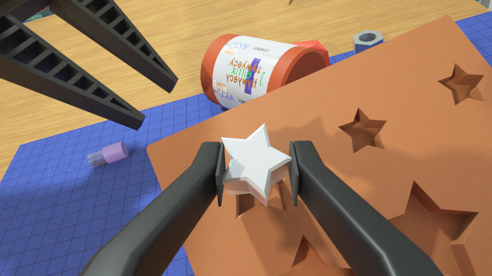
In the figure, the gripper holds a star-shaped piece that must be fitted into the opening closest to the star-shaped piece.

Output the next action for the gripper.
Roll the star-shaped piece 25 deg counterclockwise, as seen from its tail end. Then slide it straight in.
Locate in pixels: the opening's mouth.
[257, 181]
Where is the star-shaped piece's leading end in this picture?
[256, 176]
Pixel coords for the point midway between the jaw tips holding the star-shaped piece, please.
[256, 156]
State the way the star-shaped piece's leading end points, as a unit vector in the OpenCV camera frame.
[0.06, 0.30, 0.95]
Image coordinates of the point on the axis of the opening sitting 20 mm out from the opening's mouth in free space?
[257, 171]
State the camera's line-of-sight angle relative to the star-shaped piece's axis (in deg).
11 deg
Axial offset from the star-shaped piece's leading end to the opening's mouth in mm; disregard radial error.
Can't tell exactly from nearly end-on: roughly 0 to 8 mm. A look from the side would help.
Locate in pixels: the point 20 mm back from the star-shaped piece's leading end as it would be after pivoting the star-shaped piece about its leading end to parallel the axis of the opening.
[255, 166]
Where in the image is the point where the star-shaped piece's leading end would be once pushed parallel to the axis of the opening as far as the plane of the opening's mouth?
[256, 178]
